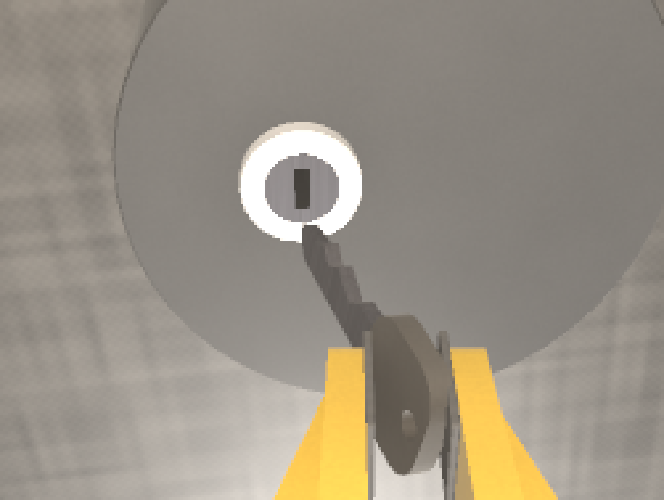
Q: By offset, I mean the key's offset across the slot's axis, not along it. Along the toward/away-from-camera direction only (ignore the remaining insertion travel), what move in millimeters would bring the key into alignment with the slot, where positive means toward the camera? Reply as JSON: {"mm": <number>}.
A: {"mm": -1.3}

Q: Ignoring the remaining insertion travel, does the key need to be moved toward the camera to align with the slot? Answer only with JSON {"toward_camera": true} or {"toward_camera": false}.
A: {"toward_camera": false}

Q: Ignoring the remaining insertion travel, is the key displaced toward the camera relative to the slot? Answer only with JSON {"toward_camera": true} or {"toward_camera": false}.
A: {"toward_camera": true}

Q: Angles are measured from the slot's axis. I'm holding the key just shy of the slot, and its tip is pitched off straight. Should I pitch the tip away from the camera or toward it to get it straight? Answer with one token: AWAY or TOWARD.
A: AWAY

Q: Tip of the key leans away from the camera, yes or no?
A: No

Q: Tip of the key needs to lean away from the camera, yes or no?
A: Yes

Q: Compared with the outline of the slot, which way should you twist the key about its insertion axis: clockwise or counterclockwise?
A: Twist it counterclockwise.

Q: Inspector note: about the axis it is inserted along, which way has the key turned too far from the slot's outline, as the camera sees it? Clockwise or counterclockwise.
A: clockwise

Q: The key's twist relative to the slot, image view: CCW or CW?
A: CW

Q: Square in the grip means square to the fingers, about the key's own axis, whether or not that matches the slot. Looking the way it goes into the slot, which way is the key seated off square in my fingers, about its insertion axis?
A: Clockwise

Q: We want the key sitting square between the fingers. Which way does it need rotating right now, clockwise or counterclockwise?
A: It needs rotating counterclockwise, by 12°.

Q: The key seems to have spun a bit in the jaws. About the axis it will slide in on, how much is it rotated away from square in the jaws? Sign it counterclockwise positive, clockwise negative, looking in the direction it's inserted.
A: -12°

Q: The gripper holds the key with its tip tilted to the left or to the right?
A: The tip is tilted to the left.

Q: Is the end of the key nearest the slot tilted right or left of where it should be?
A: left
